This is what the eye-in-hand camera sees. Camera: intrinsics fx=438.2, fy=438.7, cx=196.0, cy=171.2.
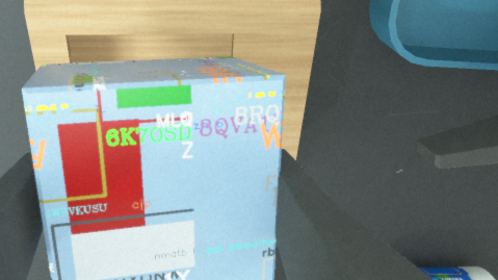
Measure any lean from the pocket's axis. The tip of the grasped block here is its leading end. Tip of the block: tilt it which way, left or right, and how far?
8° to the right

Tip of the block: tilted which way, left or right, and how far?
8° to the left

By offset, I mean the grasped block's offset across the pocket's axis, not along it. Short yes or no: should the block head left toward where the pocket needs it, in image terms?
No

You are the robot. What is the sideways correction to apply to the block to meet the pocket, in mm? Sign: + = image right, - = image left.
+2.1 mm

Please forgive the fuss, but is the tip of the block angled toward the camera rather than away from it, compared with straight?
No
